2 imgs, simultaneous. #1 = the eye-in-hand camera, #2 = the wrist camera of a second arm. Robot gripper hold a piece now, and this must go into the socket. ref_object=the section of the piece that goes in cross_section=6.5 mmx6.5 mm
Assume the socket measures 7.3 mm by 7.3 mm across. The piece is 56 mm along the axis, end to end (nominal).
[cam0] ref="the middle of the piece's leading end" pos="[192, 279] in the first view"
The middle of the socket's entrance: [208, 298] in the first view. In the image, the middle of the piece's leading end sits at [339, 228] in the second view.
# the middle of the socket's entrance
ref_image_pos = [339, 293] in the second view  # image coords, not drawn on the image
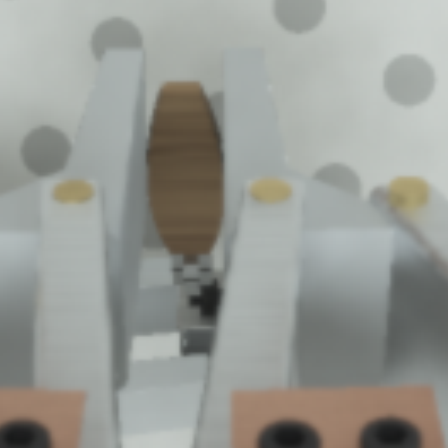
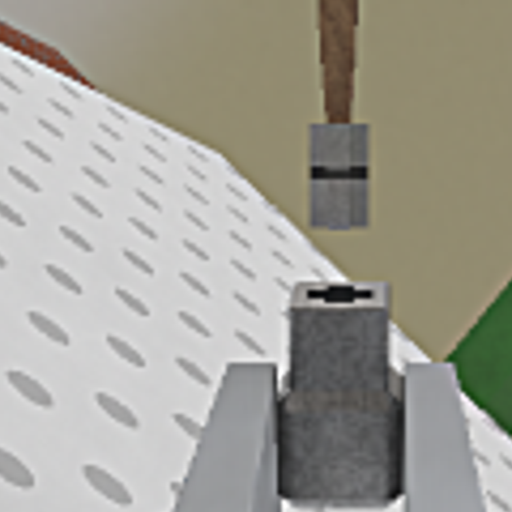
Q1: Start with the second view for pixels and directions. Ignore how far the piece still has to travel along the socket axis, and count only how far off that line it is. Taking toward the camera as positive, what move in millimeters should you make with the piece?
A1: -1.5 mm
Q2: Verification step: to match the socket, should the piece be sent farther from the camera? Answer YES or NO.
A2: YES
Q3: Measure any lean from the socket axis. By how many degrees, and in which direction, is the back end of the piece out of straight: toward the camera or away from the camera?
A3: 8.6°, away from the camera
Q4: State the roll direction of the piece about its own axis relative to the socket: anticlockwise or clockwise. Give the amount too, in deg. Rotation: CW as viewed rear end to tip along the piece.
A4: anticlockwise, 0.1°
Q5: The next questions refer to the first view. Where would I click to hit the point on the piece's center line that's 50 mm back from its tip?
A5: [182, 114]
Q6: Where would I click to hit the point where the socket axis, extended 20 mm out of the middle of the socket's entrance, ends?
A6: [188, 245]
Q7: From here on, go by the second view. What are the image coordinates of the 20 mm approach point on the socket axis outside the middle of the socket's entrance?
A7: [338, 117]
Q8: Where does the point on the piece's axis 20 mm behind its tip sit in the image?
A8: [338, 45]
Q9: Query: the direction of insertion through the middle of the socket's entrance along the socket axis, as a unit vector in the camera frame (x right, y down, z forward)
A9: [0.00, 0.96, 0.29]
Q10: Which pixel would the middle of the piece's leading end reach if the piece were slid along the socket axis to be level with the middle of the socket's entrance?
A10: [340, 297]
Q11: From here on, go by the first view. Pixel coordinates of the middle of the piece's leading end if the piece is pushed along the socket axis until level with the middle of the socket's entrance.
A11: [200, 299]
